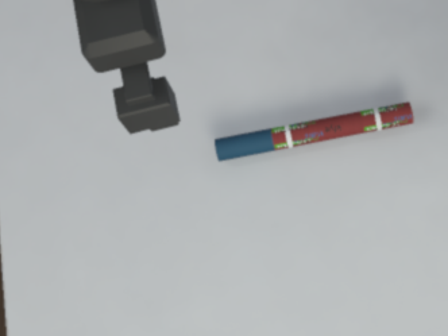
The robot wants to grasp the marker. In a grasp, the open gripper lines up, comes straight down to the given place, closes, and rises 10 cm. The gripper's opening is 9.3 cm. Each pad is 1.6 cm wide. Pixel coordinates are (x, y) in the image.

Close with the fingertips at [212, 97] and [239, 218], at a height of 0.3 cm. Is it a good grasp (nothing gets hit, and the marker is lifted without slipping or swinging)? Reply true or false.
true
